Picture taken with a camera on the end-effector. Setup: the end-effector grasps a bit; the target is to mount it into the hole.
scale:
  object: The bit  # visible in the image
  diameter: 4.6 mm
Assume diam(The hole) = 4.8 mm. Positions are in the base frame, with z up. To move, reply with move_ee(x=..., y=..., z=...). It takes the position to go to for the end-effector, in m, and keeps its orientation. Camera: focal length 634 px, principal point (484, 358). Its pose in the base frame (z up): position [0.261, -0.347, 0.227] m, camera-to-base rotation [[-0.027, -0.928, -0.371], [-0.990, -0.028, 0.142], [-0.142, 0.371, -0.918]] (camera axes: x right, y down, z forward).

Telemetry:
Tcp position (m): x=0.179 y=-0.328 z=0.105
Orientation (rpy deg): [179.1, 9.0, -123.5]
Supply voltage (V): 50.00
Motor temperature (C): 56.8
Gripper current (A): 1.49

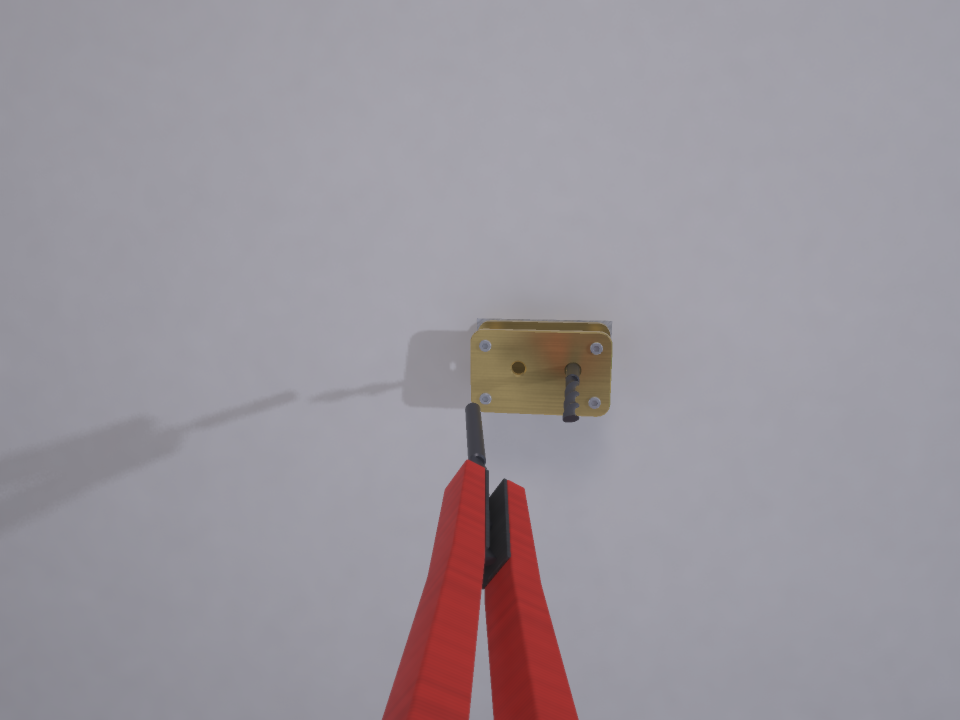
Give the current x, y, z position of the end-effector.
x=0.179 y=-0.328 z=0.105
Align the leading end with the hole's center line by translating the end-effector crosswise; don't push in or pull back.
move_ee(x=0.182, y=-0.338, z=0.105)
